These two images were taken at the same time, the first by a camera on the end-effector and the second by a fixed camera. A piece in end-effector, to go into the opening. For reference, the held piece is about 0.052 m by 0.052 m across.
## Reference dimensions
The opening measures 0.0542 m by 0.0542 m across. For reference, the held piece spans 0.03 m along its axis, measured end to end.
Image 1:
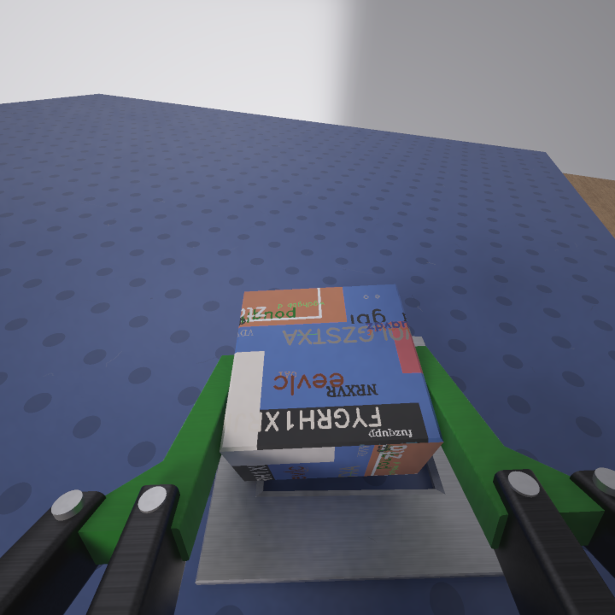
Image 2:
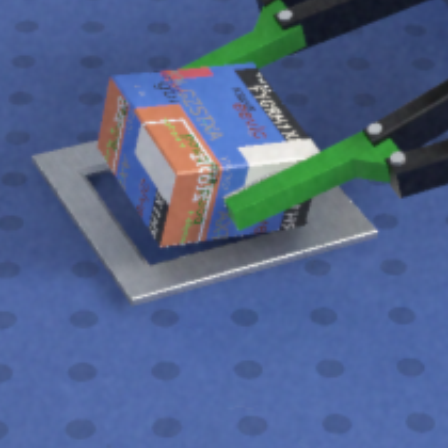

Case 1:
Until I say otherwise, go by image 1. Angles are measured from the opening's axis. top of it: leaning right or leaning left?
left

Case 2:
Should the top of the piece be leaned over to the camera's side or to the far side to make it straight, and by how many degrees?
To the far side, 10 degrees.

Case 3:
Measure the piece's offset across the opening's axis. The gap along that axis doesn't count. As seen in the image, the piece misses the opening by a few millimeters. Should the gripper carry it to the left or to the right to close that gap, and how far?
To the right, 6.7 mm

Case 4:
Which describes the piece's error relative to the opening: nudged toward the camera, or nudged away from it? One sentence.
It's nudged toward the camera.

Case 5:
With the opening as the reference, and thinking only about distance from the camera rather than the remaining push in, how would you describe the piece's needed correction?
Further from the camera

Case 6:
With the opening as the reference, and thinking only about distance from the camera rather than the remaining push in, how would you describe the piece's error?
Closer to the camera than the target
